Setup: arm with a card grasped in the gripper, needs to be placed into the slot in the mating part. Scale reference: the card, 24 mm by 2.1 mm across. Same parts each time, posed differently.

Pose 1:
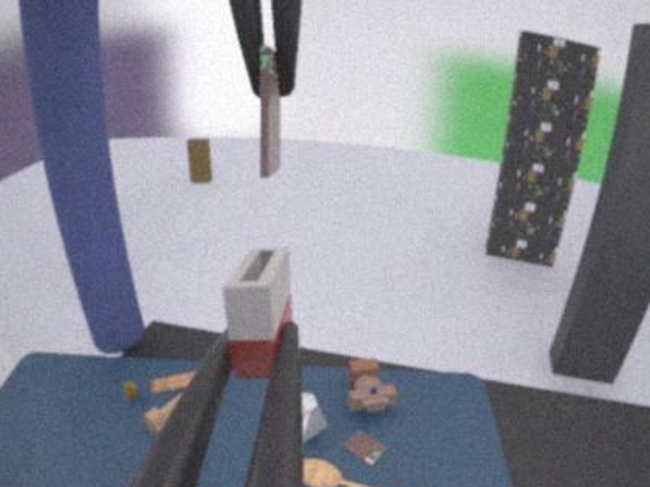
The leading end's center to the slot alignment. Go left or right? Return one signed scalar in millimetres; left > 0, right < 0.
5
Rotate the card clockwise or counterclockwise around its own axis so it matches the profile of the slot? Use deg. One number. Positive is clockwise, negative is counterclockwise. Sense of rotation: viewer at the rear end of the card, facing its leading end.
2
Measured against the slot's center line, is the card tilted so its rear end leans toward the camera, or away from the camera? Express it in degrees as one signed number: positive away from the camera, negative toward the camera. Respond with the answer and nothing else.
1
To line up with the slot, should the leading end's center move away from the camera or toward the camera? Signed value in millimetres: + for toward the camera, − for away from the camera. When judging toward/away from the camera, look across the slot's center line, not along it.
6
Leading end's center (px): (271, 173)
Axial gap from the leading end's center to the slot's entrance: 23 mm

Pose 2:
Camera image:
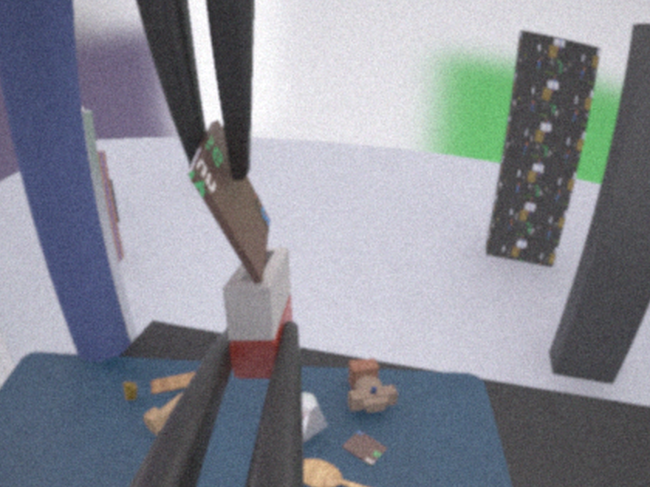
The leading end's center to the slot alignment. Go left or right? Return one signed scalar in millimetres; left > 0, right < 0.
1
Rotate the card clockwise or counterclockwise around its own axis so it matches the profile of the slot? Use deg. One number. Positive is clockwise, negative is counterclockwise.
0
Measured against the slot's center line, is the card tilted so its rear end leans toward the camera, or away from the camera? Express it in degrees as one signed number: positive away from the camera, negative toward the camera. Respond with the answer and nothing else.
-21
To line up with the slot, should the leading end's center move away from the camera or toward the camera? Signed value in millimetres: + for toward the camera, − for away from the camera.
-5
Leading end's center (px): (263, 250)
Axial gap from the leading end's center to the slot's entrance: 5 mm

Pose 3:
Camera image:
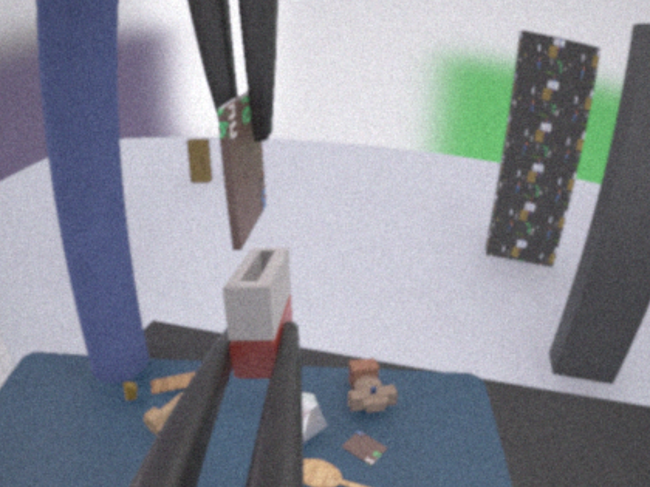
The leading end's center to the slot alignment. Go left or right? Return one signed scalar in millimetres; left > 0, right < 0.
-1
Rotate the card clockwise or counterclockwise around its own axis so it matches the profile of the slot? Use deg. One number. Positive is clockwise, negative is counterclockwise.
-4
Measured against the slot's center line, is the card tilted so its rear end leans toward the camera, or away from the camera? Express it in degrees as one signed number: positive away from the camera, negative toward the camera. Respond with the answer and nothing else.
-14
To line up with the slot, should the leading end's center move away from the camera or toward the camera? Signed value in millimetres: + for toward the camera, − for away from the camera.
-5
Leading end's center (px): (251, 226)
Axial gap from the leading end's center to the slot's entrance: 12 mm

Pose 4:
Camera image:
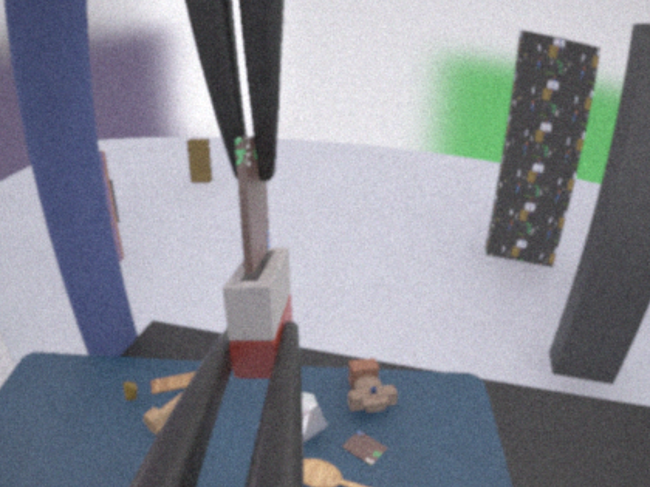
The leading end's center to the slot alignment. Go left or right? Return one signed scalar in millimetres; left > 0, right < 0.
0
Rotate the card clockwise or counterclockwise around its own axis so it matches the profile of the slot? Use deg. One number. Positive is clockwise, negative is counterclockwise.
0
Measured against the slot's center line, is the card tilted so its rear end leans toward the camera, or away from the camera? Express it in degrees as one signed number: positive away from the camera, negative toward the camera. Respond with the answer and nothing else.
0
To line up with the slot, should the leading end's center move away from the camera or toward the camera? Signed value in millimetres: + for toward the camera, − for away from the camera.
0
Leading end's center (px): (258, 259)
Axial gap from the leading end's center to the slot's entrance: 1 mm

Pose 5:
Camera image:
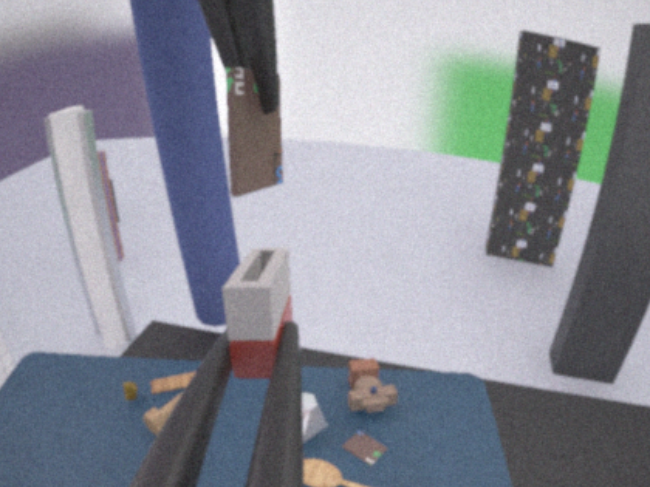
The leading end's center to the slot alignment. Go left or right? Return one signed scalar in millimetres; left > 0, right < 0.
1
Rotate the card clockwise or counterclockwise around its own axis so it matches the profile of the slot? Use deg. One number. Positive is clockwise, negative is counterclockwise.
-19
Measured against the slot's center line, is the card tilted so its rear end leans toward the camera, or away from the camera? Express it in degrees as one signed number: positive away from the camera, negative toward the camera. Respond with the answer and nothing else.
0
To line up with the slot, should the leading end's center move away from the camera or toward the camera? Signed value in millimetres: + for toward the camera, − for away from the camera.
8
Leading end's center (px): (259, 189)
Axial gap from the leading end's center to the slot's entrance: 19 mm

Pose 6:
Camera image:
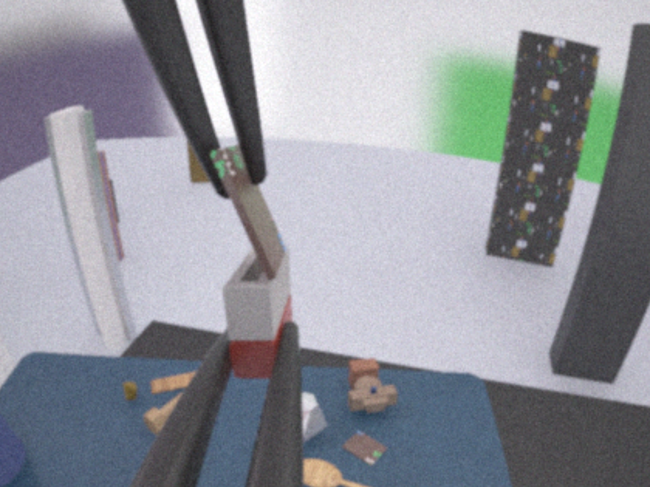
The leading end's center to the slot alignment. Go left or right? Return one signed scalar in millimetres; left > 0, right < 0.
5
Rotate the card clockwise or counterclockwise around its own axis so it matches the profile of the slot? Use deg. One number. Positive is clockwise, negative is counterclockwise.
2
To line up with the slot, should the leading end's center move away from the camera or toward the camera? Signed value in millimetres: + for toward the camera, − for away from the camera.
-4
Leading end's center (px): (278, 263)
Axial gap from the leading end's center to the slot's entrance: 1 mm

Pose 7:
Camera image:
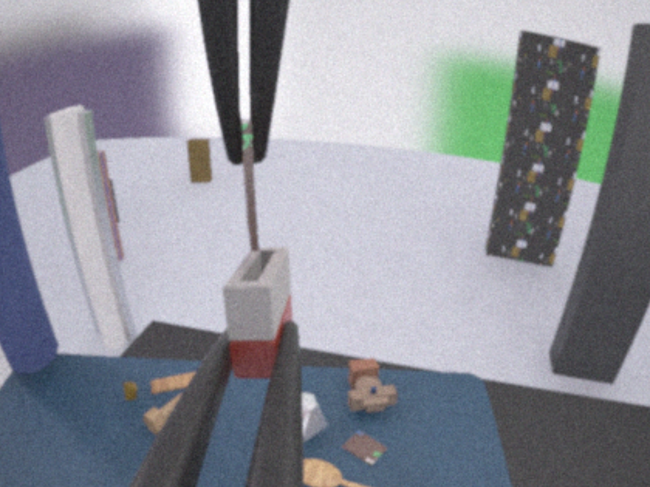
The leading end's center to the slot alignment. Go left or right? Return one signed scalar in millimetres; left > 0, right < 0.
-1
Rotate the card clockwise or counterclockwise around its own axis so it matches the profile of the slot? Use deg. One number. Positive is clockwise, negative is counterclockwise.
15
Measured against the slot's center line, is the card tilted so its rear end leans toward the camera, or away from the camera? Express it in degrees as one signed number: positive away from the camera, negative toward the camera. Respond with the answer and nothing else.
-4
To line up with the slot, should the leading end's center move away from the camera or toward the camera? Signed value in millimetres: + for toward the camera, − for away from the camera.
8
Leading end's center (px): (252, 237)
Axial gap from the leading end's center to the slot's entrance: 5 mm

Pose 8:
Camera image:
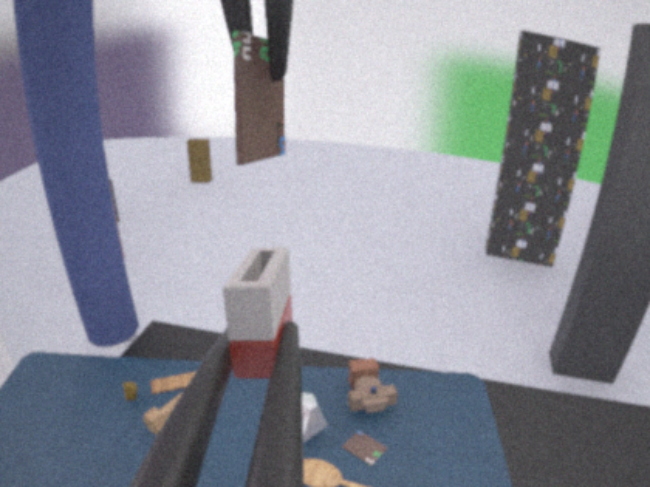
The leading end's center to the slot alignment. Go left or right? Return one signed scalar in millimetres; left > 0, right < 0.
3
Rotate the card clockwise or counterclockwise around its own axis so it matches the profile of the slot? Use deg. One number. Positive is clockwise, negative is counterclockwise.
-16
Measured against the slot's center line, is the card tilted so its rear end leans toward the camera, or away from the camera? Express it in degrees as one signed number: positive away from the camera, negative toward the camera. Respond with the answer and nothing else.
-1
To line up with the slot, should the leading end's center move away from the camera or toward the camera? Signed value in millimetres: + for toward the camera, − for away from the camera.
5
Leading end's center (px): (262, 159)
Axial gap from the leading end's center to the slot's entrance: 27 mm
